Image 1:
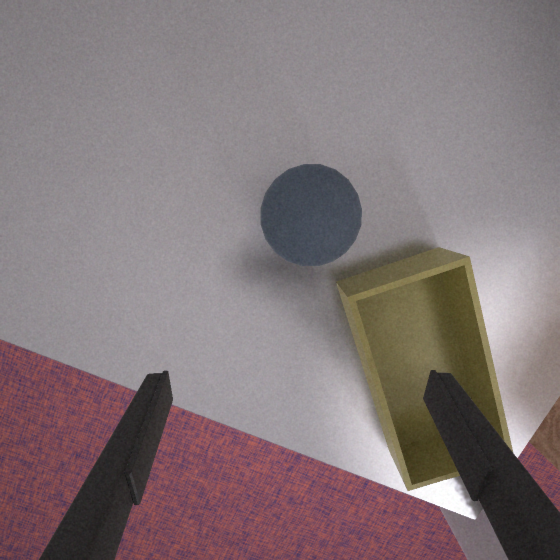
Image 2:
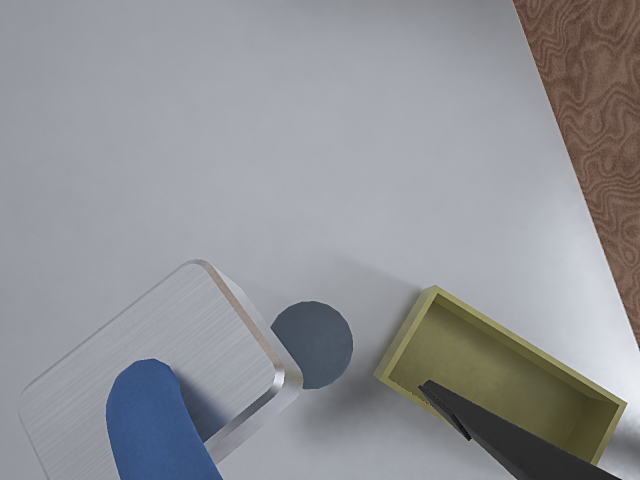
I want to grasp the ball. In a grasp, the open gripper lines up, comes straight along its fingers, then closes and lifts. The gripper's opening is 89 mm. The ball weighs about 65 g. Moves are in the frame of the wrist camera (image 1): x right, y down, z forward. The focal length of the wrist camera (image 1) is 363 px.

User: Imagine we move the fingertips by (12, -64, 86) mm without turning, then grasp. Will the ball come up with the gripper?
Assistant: Yes

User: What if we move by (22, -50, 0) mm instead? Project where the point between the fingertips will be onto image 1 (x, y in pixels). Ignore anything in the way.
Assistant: (361, 242)

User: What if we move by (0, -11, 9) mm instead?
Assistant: (298, 348)

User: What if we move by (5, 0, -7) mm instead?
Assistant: (315, 390)
